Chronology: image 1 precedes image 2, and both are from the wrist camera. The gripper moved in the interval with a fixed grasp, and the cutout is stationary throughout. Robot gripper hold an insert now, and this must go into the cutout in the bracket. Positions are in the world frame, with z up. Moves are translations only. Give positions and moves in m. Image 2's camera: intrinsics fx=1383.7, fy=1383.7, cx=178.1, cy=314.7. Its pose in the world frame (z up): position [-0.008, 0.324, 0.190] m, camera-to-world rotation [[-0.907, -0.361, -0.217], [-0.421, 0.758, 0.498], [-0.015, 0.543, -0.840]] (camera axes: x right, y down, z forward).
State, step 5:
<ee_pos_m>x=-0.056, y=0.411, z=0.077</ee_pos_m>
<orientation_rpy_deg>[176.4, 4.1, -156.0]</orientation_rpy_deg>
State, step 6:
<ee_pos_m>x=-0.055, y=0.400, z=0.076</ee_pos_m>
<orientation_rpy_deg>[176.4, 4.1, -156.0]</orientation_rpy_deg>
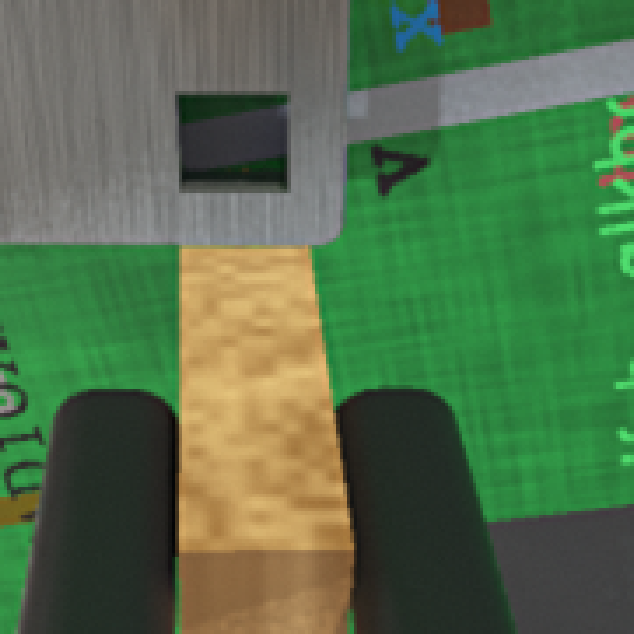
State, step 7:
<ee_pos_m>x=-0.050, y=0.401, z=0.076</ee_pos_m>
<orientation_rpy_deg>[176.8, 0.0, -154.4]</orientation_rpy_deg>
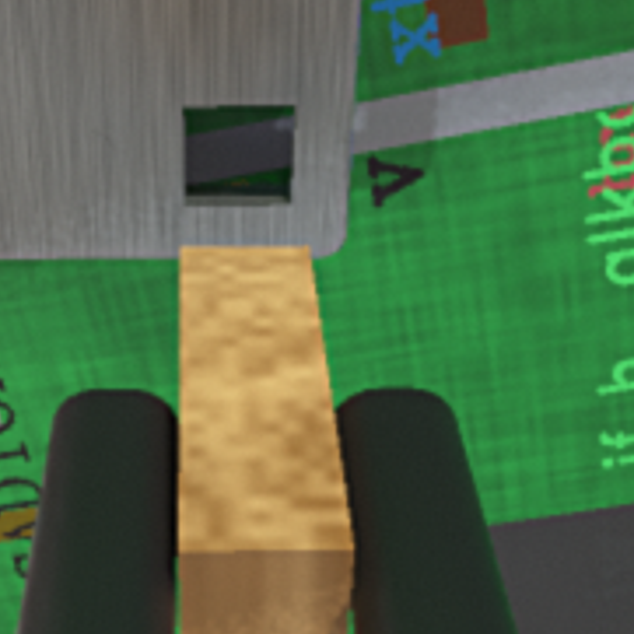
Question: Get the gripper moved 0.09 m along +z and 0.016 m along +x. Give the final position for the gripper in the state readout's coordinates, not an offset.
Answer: x=-0.034, y=0.401, z=0.166
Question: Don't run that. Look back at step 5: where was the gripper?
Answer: x=-0.056, y=0.411, z=0.077
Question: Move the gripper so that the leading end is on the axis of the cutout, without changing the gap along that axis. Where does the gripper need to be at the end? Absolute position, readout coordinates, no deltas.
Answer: x=-0.050, y=0.401, z=0.076
